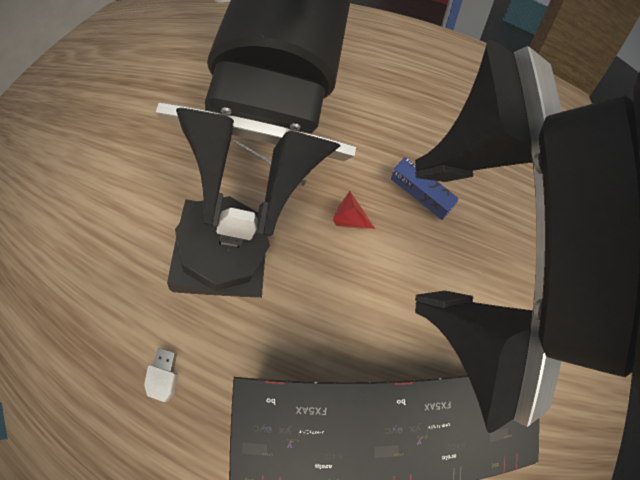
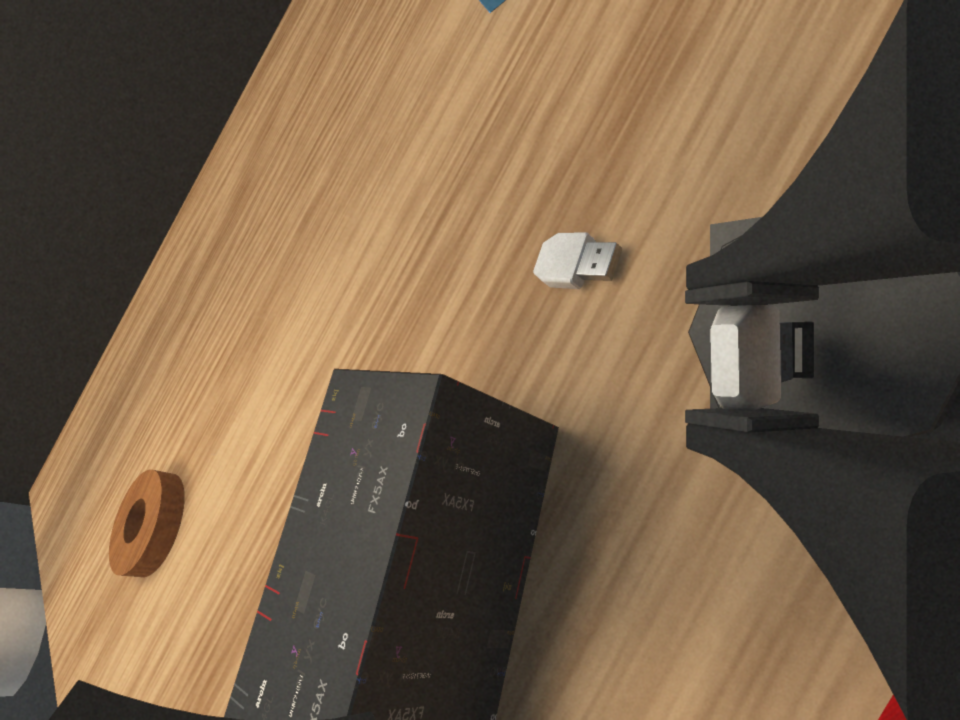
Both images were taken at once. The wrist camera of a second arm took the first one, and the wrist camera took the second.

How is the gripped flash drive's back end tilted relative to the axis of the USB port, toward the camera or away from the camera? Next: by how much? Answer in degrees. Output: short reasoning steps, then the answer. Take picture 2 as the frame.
If it were straight, the gripped flash drive would be seen about 17° from end-on
It's seen about 17° from end-on
Its back end leans 17 - 17 = 0°
Answer: 0 deg
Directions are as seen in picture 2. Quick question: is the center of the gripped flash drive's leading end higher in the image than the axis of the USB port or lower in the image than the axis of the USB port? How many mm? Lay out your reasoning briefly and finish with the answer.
Tip at [781, 350], USB port at [801, 350]
Gap along the axis ≈ 7.8 mm
Pushed straight in, it lands at [792, 350]
Its miss has a component of 1.1 px down in the image
Scale that way ≈ 4.57 px/mm
Offset = 1.1 / 4.57 = 0.2 mm
Answer: lower, 0.2 mm
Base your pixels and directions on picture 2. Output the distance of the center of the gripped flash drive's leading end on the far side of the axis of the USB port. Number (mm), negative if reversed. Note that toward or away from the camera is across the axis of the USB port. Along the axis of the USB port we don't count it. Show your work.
Picture 2: tip at [781, 350], USB port at [801, 350]
Picture 1: tip at [230, 240], USB port at [229, 242]
Let g be the gap along the axis, d the offset away from picture 2's camera, and s the offset downward in picture 2
s ≈ 0.2 mm
In picture 2 it looks 3.9 mm out along the axis: 0.26 g + 0.97 d = 3.9
In picture 1 it looks 1.5 mm out along the axis: 0.41 g - 0.91 d + 0.05 s = 1.5
Solving: g = 7.9 mm, d = 1.9 mm
Answer: 1.9
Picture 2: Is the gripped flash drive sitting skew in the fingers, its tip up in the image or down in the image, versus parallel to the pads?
up
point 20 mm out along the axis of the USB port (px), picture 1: [233, 227]
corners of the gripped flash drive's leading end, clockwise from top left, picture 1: [221, 234], [241, 238], [240, 245], [219, 241]
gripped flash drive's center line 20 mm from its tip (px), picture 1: [237, 224]
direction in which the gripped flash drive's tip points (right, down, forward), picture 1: [-0.41, 0.40, 0.82]
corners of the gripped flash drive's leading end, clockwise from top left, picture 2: [769, 322], [792, 321], [793, 379], [770, 378]
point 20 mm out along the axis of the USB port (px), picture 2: [771, 349]
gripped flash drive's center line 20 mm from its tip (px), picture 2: [747, 356]
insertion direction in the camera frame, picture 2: [0.67, 0.00, 0.74]
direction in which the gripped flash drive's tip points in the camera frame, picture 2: [0.67, -0.06, 0.74]
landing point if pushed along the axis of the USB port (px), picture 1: [229, 245]
